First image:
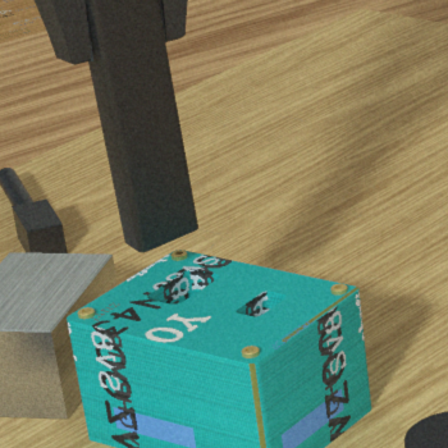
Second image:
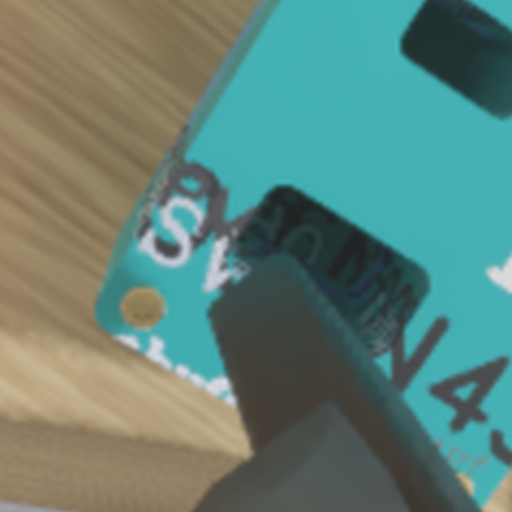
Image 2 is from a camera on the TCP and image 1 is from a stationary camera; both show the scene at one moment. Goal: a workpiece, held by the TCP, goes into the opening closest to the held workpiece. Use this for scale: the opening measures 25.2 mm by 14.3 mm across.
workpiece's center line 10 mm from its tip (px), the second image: [316, 378]
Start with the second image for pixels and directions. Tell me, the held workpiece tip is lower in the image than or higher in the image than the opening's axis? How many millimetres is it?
5.5 mm lower
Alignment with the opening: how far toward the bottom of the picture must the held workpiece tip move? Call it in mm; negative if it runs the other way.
-5.5
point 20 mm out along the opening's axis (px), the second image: [344, 312]
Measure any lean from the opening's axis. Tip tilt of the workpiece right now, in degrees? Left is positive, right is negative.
+5°
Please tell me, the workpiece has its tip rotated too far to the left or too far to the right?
Too far to the left.
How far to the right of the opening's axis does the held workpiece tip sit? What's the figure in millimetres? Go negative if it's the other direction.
-4.7
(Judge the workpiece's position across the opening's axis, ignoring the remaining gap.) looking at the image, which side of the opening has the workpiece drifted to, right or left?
left
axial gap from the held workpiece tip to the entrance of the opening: 17.5 mm
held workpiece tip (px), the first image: [161, 234]
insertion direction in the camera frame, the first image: [0.07, 0.88, 0.48]
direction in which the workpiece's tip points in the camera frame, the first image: [0.08, 0.83, 0.55]
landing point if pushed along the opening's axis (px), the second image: [293, 314]
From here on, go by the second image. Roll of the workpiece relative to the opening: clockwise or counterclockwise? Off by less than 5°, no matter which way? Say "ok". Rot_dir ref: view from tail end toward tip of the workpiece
clockwise
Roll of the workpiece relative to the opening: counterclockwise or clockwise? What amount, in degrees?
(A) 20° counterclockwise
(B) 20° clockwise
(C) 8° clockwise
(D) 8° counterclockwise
B
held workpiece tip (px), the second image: [301, 352]
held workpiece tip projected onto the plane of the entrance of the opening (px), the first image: [169, 281]
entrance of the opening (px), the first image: [183, 286]
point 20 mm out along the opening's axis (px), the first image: [175, 232]
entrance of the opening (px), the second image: [329, 273]
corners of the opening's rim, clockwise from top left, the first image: [143, 298], [190, 268], [223, 275], [176, 305]
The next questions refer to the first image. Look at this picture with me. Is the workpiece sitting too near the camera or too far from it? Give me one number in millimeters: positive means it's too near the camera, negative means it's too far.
-5.6 mm
